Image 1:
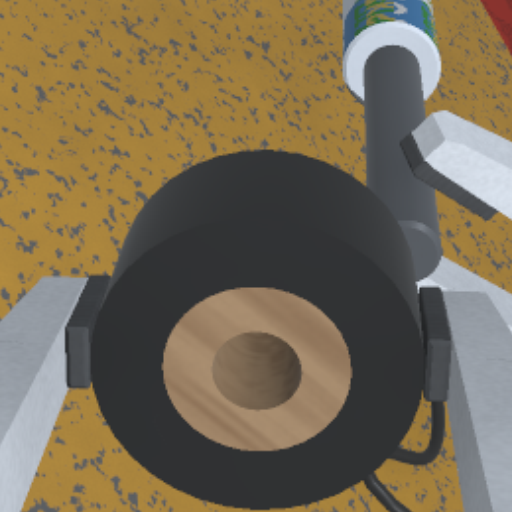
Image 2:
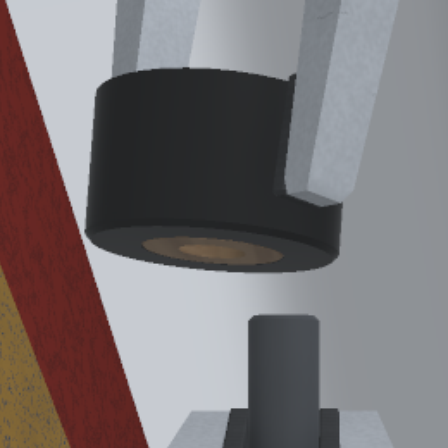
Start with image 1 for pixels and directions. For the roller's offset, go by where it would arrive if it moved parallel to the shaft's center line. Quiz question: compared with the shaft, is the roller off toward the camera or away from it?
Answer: Toward it

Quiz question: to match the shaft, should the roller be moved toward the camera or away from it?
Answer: Away from it

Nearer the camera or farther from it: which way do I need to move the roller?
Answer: Farther from it.

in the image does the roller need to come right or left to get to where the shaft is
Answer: right

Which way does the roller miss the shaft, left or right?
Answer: left

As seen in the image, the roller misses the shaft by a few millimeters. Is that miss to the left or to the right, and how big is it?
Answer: To the left, 16.2 mm

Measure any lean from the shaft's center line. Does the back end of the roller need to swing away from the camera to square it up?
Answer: Yes

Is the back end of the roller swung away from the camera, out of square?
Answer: No

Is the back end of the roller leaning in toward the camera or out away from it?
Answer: toward
